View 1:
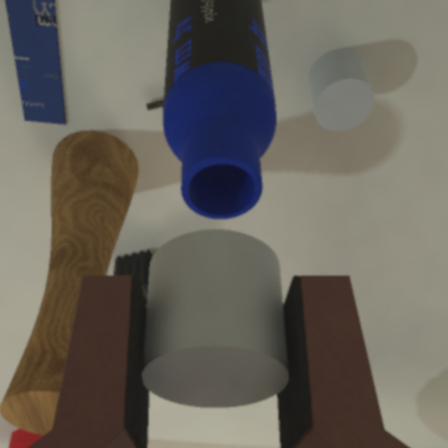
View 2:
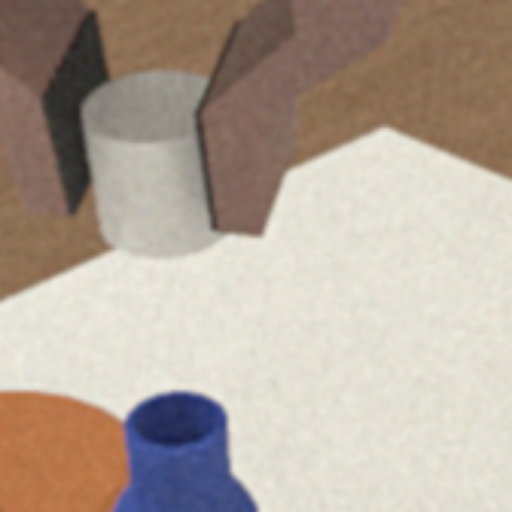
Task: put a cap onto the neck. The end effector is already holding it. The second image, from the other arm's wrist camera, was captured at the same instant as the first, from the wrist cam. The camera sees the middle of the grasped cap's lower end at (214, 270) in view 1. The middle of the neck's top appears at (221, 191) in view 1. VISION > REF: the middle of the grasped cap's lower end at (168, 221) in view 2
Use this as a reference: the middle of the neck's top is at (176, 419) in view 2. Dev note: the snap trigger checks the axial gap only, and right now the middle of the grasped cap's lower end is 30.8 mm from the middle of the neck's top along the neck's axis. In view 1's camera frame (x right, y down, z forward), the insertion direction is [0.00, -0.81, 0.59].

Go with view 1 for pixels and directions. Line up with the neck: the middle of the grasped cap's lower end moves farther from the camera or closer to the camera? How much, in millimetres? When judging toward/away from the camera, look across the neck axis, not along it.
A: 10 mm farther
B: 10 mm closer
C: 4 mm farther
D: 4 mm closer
A
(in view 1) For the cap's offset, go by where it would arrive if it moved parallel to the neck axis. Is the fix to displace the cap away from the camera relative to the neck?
Yes
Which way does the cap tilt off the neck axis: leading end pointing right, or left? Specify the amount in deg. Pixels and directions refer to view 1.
right, 1°
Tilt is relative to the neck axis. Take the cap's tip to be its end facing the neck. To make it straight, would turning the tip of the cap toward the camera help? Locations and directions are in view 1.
No
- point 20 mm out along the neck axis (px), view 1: (224, 262)
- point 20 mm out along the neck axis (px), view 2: (166, 316)
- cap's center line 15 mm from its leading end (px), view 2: (157, 134)
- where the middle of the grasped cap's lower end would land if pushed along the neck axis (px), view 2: (182, 382)
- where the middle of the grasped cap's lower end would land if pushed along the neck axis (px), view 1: (212, 150)
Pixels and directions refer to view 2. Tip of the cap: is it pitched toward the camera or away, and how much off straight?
Away, 4°
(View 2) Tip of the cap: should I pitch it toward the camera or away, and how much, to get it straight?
Toward, 4°
